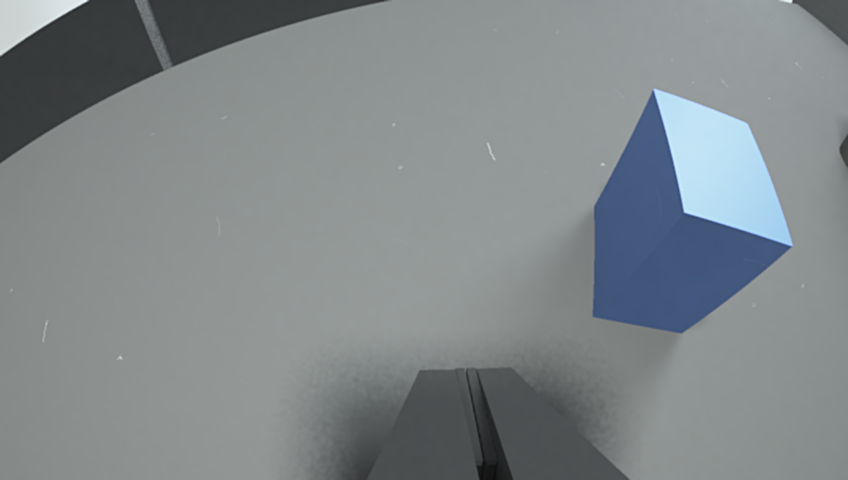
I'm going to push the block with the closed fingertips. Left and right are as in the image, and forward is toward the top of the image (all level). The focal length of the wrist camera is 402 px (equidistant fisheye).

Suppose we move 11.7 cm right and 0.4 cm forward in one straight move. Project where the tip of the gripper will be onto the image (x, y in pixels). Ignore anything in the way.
(808, 337)

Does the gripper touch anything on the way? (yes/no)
no
